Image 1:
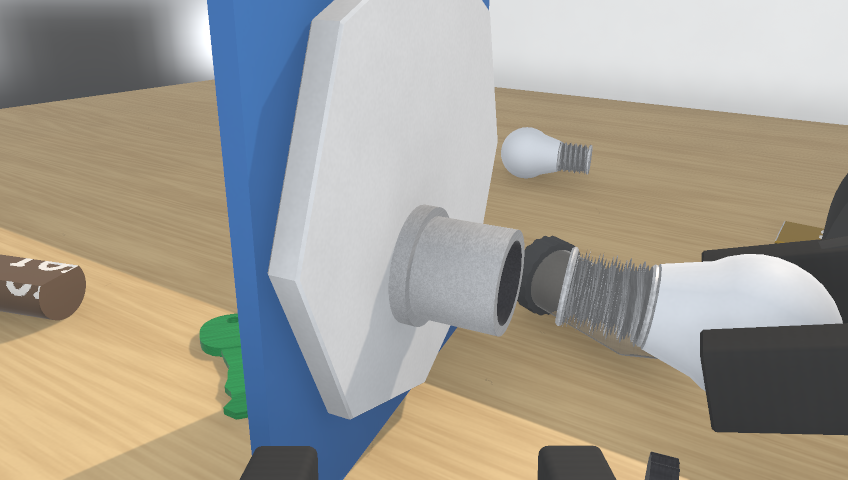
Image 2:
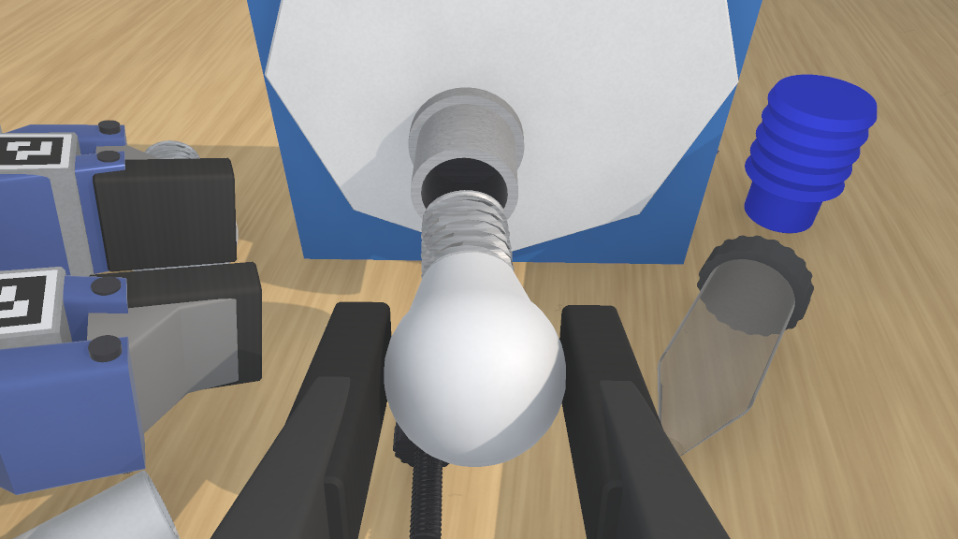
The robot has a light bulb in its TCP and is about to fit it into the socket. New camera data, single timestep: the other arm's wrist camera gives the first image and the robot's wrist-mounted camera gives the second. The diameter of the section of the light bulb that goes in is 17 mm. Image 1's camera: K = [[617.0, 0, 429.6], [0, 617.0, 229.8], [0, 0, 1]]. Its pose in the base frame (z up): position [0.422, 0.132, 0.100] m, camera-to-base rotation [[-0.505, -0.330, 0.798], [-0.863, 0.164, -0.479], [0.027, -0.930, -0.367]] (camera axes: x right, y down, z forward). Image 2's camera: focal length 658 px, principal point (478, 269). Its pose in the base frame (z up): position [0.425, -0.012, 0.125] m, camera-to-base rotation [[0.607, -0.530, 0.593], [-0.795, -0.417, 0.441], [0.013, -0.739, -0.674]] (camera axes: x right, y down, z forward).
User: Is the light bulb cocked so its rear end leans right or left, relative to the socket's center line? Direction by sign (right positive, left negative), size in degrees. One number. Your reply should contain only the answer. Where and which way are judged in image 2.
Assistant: 4

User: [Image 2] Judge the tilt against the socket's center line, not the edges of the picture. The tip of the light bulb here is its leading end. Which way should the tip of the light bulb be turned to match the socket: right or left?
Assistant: Right

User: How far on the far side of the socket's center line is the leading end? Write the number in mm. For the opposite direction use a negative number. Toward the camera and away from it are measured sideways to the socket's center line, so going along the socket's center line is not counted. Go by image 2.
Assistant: -1.8

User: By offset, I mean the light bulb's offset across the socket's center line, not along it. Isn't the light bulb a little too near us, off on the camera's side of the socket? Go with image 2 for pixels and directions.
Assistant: Yes

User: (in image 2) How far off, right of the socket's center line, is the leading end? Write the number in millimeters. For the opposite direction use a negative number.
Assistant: 0.2

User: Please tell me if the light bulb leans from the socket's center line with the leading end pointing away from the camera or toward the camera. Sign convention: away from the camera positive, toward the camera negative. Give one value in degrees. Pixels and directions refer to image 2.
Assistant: -5

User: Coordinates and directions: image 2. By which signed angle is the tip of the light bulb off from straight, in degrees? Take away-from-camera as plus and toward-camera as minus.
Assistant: -5°
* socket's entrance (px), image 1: (510, 283)
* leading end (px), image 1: (563, 285)
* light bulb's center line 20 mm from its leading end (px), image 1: (666, 310)
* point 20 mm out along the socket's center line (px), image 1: (607, 302)
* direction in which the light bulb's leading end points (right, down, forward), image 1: [-0.94, -0.22, 0.26]
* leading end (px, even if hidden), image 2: (464, 220)
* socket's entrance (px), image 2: (464, 194)
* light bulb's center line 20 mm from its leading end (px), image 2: (469, 298)
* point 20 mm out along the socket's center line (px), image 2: (461, 257)
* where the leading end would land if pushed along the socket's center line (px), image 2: (465, 187)
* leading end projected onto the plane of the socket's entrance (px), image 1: (510, 275)
